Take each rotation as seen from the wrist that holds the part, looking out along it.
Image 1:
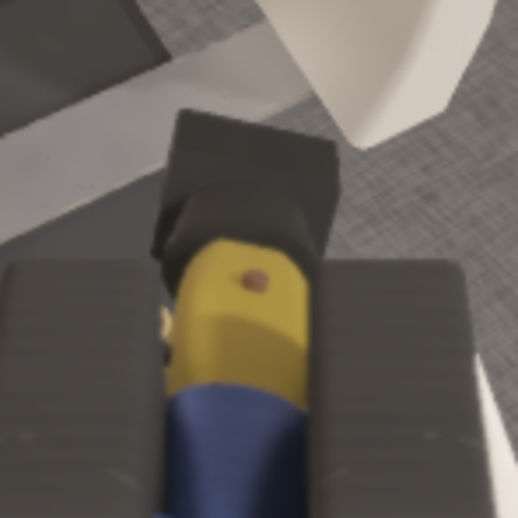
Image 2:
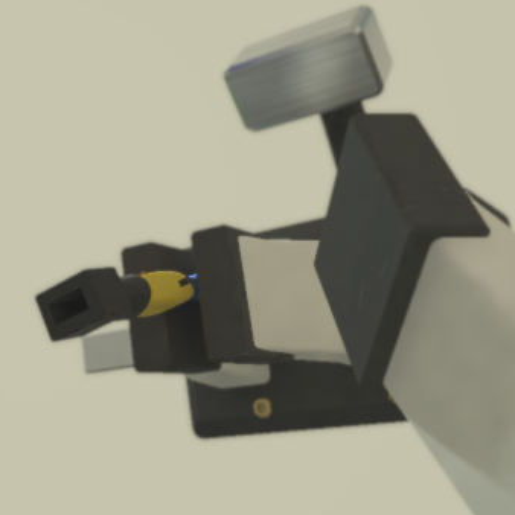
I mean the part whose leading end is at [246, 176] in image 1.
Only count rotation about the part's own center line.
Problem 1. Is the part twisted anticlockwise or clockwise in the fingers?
Clockwise
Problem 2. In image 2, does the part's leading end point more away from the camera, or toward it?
Toward
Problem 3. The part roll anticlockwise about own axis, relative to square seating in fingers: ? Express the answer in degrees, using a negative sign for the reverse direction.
-13
